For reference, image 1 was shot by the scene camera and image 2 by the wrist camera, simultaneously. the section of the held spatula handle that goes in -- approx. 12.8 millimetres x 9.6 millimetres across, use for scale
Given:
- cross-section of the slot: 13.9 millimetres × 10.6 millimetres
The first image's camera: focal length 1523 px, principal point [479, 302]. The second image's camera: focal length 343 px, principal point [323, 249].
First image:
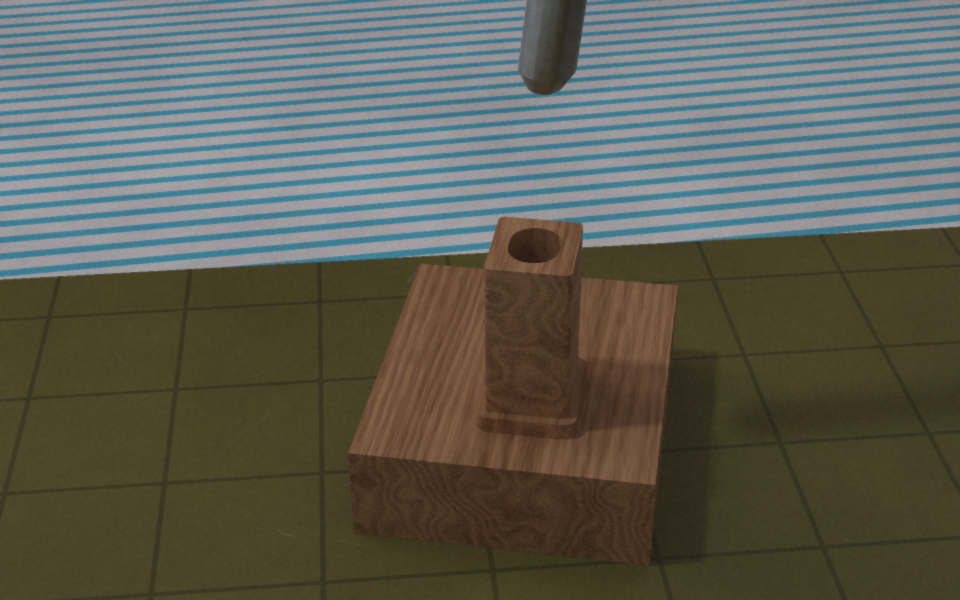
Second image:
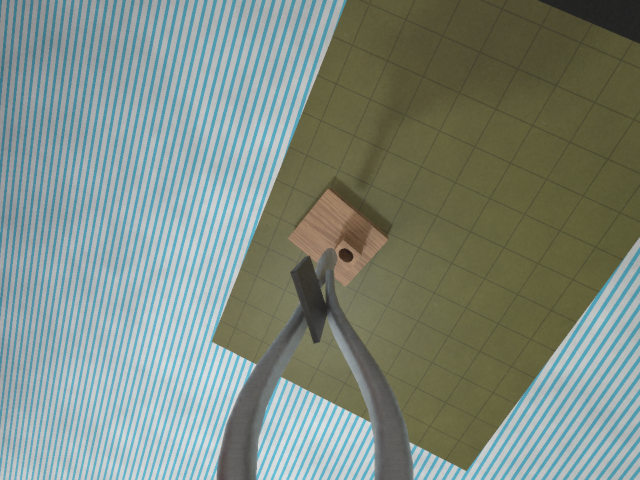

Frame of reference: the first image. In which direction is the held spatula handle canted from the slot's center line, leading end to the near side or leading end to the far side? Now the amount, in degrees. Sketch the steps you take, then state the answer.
If it were straight, the held spatula handle would be seen about 64° from end-on
It's seen about 64° from end-on
Its rear end leans 64 - 64 = 0°
So: 0°
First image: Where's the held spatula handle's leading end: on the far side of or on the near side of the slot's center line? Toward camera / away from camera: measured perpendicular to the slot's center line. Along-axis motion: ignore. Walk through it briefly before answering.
The first image: leading end at [544, 87], slot at [534, 245]
The second image: leading end at [331, 255], slot at [345, 255]
Let g be the gap along the axis, d the offset away from the first image's camera, and s the offset to the right in the first image
s ≈ 1.4 mm
In the first image it looks 31.6 mm out along the axis: 0.85 g + 0.52 d = 31.6
In the second image it looks -10.5 mm across the axis (right is positive): -0.98 d + 0.18 s = -10.5
Solving: g = 30.5 mm, d = 11.0 mm
So: far side
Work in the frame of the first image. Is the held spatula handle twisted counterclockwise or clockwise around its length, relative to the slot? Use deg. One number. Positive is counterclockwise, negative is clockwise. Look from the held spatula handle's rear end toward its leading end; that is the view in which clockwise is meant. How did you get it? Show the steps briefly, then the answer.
Across its leading end, its midline runs from [533, 81] to [555, 92]
Matched to the slot, that would run from [530, 84] to [558, 89]
So it's rolled about 32° clockwise
So: -32
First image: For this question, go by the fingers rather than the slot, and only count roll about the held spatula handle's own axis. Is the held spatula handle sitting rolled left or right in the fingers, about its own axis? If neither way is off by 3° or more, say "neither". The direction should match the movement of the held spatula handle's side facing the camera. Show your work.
Across its leading end, its midline runs from [533, 81] to [555, 92]
Square in the fingers, that would run from [537, 80] to [552, 93]
So it's rolled about 18° right
So: right
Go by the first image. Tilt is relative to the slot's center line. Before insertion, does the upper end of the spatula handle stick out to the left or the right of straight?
right
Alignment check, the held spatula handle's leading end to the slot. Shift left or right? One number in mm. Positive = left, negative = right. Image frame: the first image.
+1.4
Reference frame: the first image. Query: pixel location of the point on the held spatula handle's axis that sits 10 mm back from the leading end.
[551, 41]
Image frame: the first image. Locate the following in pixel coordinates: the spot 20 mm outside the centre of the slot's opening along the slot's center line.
[536, 158]
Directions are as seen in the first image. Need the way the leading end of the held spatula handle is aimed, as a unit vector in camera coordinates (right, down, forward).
[-0.11, 0.82, 0.56]
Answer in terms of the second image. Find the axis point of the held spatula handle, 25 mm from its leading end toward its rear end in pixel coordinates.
[328, 260]
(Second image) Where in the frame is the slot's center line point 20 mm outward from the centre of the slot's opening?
[343, 261]
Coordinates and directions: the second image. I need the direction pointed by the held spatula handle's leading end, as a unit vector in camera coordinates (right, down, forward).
[0.10, -0.13, 0.99]
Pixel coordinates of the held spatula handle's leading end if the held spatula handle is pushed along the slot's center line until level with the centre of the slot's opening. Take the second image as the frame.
[336, 247]
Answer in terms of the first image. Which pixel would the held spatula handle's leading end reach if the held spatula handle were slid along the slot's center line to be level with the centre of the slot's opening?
[542, 218]
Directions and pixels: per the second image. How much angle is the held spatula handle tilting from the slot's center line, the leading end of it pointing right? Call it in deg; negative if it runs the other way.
-4
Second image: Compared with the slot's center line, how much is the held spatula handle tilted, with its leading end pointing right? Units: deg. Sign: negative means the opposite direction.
-4
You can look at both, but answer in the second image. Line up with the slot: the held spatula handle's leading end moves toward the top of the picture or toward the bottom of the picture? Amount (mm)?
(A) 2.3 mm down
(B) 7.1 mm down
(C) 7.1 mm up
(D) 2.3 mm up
B
